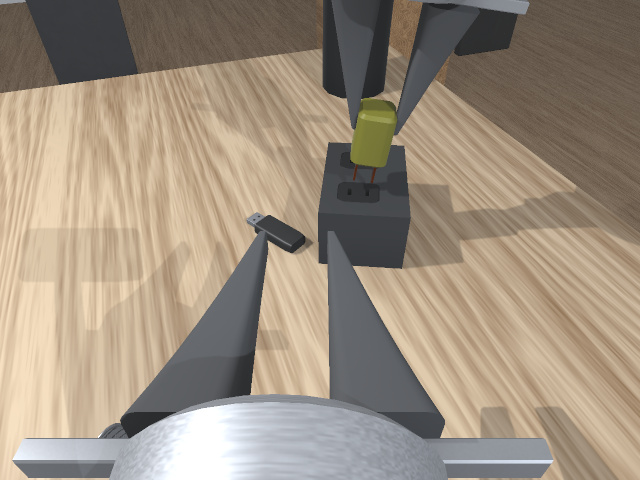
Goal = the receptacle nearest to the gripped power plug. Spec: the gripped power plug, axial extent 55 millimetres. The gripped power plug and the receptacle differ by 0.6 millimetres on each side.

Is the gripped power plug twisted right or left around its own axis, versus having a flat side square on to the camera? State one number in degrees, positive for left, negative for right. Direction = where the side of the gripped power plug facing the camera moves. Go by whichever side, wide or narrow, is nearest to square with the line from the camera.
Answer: -6.0
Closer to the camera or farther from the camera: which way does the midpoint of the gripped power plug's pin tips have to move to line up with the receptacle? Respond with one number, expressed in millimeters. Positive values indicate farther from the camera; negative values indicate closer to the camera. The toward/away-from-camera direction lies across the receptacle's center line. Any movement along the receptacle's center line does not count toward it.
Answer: -4.8
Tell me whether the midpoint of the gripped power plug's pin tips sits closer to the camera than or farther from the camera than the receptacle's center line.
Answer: Farther
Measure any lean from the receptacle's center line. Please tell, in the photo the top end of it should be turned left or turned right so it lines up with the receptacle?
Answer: left
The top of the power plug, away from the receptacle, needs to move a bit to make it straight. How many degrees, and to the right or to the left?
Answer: 6.7° to the left
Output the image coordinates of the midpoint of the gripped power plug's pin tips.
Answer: (362, 179)
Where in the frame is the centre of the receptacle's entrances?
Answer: (358, 192)
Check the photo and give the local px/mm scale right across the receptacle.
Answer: 1.4
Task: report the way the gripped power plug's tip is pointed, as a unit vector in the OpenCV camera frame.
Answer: [-0.11, 0.72, 0.69]
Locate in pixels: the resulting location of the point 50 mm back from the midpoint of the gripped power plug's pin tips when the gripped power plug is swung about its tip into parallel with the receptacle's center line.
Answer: (367, 114)
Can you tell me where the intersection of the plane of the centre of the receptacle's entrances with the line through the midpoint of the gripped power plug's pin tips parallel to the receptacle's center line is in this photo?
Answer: (362, 188)
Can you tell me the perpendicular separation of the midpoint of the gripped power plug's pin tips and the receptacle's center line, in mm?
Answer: 5.4 mm
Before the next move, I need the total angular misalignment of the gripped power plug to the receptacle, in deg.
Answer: 6.7 degrees
